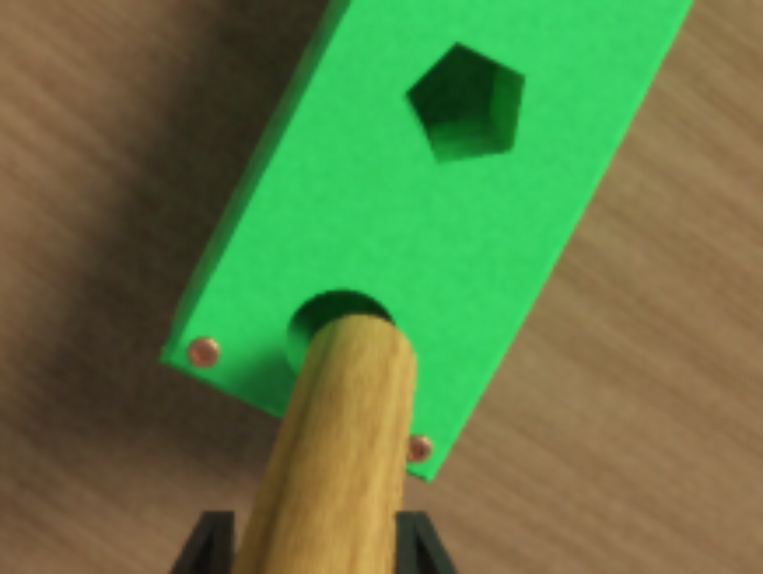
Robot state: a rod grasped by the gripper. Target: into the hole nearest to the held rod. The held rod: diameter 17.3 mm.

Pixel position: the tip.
[360, 367]
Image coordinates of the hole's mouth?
[341, 342]
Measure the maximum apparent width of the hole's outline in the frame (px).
114 px
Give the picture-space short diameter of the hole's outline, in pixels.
105 px
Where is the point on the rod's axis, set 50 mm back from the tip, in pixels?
[326, 517]
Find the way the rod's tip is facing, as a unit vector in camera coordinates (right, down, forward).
[0.10, -0.08, 0.99]
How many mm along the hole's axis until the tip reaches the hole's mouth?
4 mm
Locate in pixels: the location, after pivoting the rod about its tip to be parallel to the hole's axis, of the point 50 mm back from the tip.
[369, 515]
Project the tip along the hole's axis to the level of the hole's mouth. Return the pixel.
[359, 357]
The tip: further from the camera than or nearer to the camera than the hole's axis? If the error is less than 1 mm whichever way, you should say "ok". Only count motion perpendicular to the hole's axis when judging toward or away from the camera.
further
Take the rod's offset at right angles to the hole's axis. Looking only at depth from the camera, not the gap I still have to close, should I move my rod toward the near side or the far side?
Toward the near side.
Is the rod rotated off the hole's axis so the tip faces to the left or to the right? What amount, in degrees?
right, 6°
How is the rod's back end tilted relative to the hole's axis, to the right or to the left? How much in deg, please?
left, 6°
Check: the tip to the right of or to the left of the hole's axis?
right
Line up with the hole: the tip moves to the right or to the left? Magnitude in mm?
left, 3 mm
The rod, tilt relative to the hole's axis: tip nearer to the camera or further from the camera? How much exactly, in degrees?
0°
